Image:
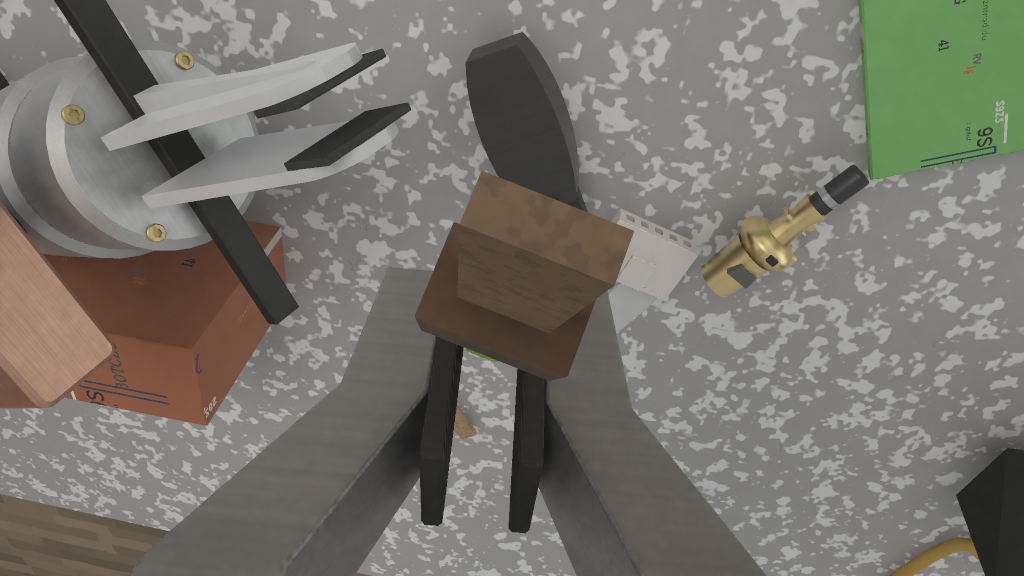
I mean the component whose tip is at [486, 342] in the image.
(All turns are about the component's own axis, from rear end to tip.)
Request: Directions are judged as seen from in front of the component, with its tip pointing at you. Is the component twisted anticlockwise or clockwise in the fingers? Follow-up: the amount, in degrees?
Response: Anticlockwise, 16°
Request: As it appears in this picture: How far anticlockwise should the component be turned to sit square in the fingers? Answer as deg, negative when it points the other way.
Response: 16
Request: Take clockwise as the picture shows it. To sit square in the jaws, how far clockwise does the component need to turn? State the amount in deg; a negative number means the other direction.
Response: -16
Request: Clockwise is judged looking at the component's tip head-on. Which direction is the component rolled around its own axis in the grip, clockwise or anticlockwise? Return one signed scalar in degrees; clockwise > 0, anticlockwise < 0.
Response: -16
